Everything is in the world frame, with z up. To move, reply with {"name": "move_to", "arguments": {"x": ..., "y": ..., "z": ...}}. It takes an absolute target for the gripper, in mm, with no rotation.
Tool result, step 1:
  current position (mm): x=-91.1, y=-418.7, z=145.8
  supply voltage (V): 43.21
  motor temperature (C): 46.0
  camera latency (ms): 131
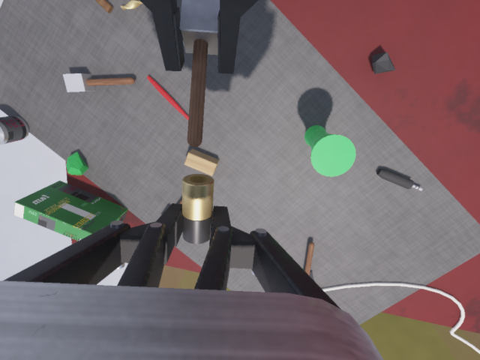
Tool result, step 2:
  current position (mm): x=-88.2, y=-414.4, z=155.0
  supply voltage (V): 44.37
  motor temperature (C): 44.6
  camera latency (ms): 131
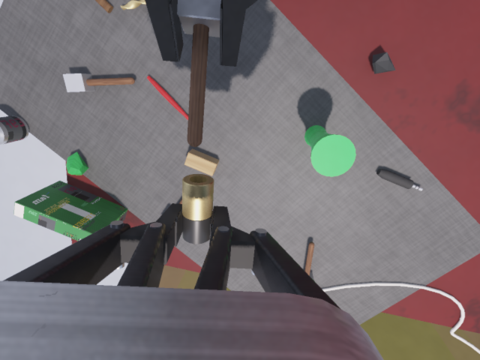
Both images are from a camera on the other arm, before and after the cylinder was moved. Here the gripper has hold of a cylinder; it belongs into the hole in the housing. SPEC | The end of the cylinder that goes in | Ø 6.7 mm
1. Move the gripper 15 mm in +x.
{"name": "move_to", "arguments": {"x": -73.2, "y": -414.4, "z": 155.0}}
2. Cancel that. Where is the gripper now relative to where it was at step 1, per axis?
x=2.9, y=4.3, z=9.2
